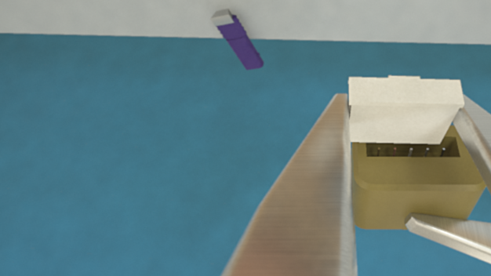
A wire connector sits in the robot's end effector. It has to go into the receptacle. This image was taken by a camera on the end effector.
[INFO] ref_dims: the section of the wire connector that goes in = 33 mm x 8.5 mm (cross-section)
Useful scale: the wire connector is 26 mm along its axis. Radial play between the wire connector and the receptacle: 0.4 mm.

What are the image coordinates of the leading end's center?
[392, 132]

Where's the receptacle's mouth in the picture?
[412, 146]

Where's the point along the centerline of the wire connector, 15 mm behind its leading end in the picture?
[399, 110]

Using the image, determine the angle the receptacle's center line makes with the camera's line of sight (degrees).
36.6

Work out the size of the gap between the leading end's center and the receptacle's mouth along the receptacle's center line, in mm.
5.8

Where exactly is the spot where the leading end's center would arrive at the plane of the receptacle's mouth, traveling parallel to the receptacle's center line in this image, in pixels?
[390, 142]

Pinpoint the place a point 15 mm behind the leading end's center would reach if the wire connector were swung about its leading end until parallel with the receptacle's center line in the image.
[397, 105]

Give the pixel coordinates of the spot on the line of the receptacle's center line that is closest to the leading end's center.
[414, 137]

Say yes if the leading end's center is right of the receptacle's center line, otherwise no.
No

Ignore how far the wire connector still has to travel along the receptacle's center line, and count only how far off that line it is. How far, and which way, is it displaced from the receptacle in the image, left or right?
7.9 mm left

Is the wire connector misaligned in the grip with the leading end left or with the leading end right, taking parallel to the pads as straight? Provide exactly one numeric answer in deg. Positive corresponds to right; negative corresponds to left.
-3.0

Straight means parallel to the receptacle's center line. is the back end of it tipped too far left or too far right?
right

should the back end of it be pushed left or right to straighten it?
left

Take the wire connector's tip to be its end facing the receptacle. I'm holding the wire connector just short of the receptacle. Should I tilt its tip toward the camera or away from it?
Toward the camera.

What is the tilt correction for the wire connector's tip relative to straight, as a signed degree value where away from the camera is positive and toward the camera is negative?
-7.0°
